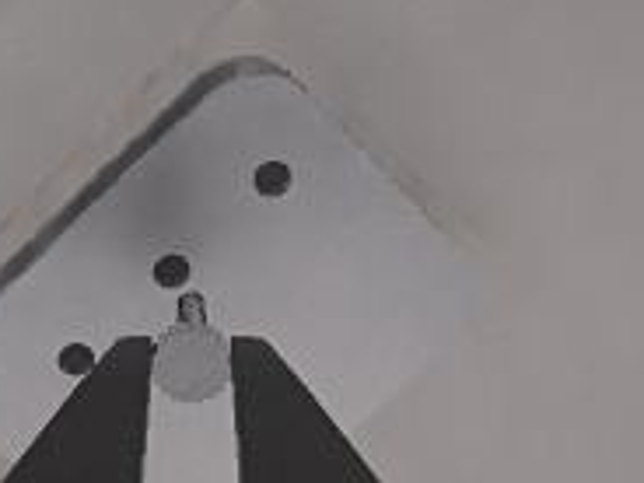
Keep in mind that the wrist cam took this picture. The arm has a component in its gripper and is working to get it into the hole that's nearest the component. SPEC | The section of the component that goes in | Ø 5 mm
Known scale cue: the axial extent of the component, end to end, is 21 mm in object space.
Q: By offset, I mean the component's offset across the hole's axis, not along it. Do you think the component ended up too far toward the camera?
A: No
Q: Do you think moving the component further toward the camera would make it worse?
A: No
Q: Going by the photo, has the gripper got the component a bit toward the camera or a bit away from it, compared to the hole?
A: A bit away from the camera, 3.0 mm.
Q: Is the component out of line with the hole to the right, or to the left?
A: right
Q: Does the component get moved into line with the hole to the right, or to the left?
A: left
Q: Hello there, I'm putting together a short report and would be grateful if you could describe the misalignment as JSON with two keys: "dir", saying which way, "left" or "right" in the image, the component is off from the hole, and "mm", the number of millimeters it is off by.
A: {"dir": "right", "mm": 2.0}
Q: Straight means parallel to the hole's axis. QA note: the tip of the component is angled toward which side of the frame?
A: Right
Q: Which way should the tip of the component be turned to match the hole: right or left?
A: Left
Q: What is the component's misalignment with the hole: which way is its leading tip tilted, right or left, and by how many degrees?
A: Right, 6.7 degrees
